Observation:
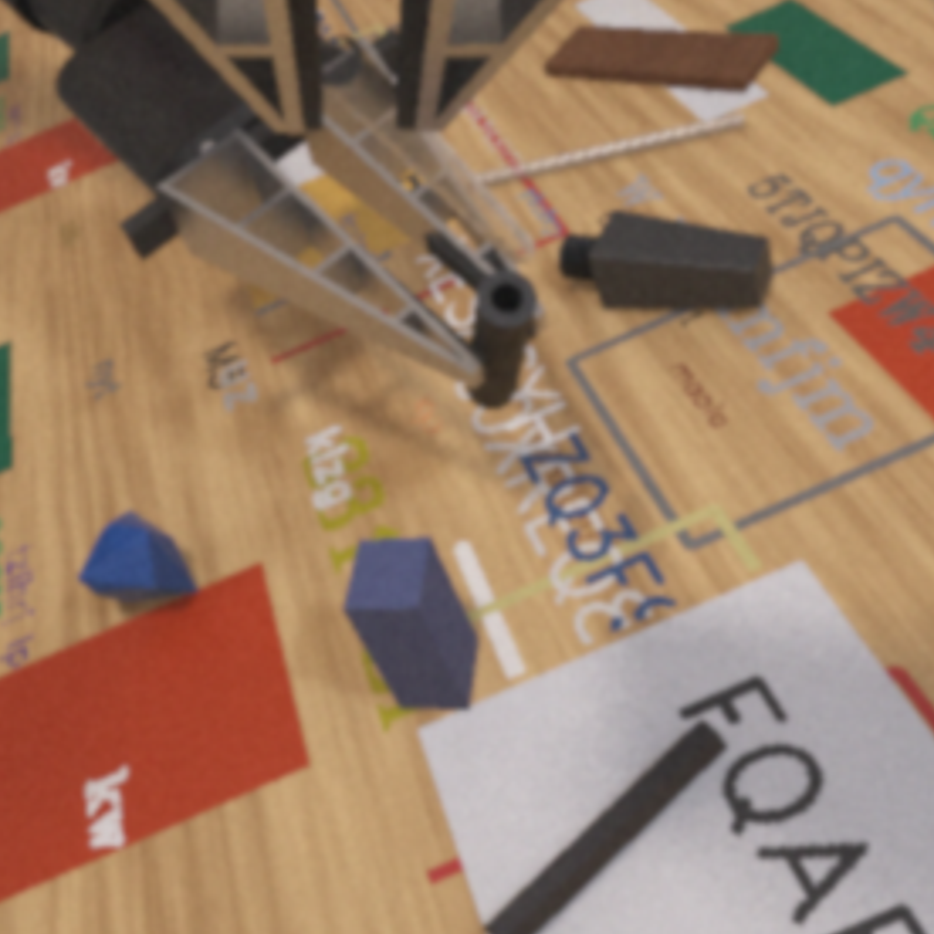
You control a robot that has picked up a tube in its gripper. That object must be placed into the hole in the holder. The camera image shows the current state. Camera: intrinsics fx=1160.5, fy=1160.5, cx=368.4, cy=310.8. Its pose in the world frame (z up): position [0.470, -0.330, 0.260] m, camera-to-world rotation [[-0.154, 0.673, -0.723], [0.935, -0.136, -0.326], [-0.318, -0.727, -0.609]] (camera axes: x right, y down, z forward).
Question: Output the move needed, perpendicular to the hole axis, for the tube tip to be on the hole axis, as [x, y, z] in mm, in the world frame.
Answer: [-2.8, -0.3, 1.4]
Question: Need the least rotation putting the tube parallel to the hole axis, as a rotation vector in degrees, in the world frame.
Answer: [-12, -13, 11]
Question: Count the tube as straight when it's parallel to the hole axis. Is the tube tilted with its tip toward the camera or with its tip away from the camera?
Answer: It's tilted 17° with its tip away from the camera.
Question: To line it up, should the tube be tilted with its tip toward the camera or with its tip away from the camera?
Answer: Tilt it 17° with its tip toward the camera.
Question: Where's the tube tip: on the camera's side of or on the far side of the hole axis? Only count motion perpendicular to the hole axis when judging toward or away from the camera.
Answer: camera's side
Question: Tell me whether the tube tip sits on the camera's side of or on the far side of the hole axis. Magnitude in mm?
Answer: 3.0 mm to the camera's side
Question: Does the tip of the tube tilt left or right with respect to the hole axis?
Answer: right
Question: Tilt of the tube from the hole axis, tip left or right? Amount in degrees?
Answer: 12° right
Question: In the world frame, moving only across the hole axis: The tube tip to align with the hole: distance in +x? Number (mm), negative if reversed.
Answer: -2.8
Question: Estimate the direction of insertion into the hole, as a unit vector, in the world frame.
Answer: [-0.41, -0.32, -0.86]
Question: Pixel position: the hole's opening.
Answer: (506, 298)
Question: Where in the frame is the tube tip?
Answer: (519, 249)
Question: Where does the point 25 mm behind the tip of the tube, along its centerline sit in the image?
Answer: (493, 222)
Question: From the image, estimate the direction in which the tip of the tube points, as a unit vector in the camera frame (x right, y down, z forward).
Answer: [0.31, 0.14, 0.94]
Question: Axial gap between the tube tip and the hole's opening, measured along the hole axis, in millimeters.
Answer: 31.1 mm
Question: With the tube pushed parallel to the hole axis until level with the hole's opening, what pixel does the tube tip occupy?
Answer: (508, 311)
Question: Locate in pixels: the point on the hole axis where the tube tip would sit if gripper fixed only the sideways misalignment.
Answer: (517, 234)
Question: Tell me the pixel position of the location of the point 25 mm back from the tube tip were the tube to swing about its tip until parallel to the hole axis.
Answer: (531, 187)
